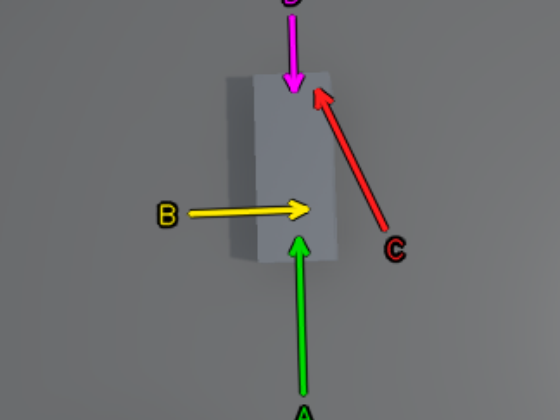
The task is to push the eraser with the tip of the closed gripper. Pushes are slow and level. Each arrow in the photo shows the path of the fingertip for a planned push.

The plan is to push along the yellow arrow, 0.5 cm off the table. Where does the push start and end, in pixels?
From (191, 213) to (305, 209)

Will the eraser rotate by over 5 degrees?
Yes.
